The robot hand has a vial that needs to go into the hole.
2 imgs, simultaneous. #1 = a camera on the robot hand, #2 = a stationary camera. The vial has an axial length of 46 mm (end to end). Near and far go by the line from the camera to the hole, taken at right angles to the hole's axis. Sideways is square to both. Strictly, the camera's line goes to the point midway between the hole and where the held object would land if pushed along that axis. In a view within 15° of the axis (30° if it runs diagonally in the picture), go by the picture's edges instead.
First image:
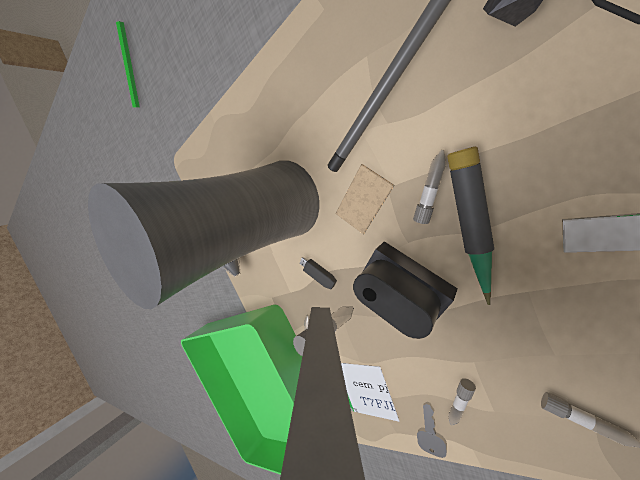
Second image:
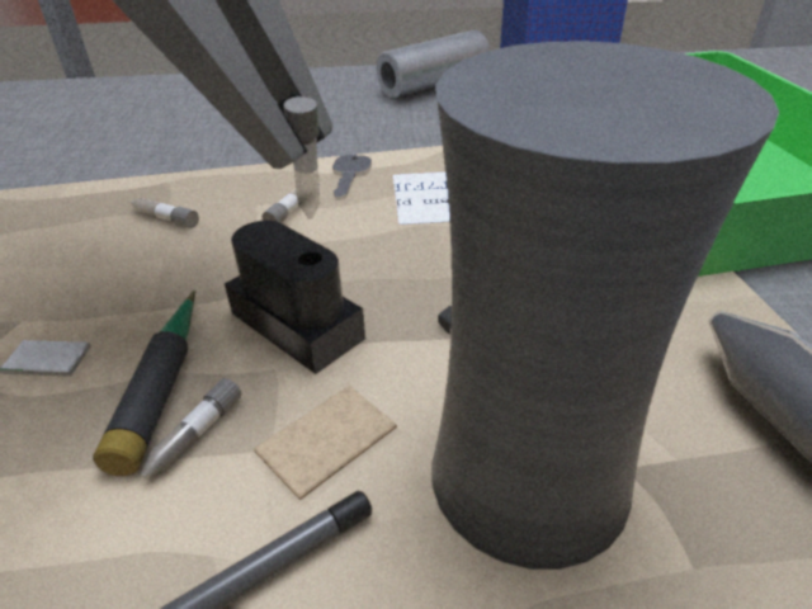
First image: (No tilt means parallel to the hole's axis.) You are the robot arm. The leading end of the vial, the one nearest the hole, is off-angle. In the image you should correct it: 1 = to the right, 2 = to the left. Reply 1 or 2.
2
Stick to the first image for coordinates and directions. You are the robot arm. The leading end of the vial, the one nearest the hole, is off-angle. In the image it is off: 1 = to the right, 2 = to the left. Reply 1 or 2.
1
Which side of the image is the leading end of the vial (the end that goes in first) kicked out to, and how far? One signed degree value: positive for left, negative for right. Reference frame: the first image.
-7°
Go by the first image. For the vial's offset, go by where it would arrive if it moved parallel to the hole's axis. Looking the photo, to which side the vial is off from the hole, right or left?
Left
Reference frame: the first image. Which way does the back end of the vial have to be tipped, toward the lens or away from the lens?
Away from the lens
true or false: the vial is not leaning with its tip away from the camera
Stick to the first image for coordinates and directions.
false
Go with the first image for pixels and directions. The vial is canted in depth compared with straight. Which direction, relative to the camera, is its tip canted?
Away from the camera
